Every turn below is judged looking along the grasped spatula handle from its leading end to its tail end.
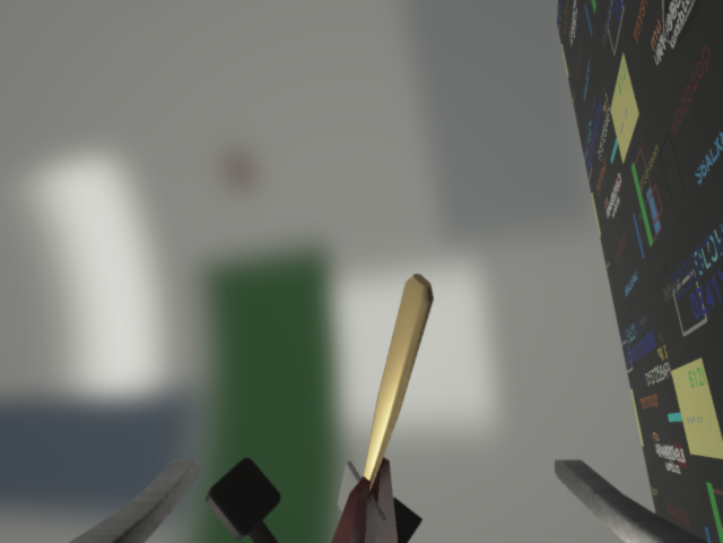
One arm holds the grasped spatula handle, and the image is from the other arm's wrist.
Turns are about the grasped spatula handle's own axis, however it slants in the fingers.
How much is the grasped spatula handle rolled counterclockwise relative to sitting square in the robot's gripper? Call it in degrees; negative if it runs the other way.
-20
